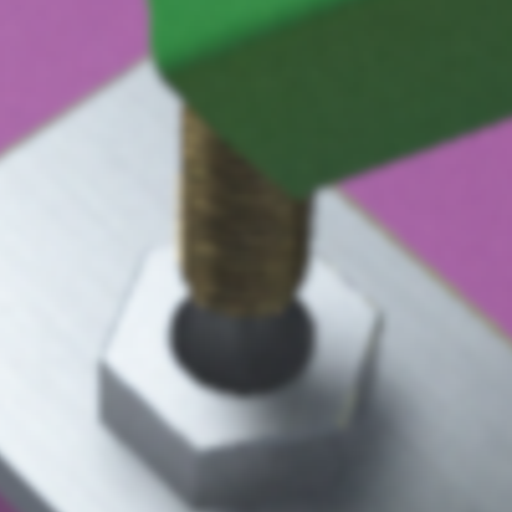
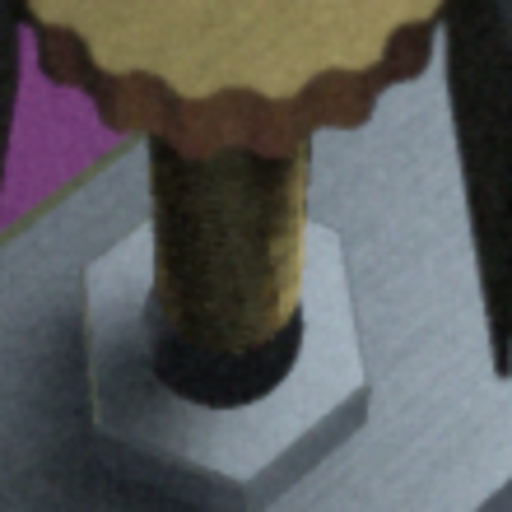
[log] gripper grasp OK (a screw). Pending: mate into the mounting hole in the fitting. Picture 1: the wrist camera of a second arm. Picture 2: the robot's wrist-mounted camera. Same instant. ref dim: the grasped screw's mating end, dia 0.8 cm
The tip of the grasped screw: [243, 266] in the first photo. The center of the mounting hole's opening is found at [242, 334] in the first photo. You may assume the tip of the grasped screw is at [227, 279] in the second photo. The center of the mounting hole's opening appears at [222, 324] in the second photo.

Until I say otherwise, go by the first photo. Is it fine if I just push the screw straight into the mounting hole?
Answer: Yes. It's lined up and straight, so push it straight in.
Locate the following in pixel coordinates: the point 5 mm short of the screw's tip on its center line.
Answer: [246, 214]
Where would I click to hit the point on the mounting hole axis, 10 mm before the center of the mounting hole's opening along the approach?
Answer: [247, 235]
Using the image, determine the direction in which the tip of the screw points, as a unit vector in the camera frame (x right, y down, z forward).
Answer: [-0.10, 0.66, 0.74]
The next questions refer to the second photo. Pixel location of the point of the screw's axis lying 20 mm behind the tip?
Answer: [230, 124]
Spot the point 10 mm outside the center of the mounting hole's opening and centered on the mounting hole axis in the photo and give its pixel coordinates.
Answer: [222, 257]
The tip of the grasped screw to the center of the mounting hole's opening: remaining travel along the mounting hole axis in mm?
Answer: 6.6 mm
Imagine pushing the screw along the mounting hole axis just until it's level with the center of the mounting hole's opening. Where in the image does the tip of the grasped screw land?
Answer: [227, 322]
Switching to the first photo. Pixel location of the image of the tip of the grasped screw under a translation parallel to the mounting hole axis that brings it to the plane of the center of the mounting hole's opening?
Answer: [240, 330]
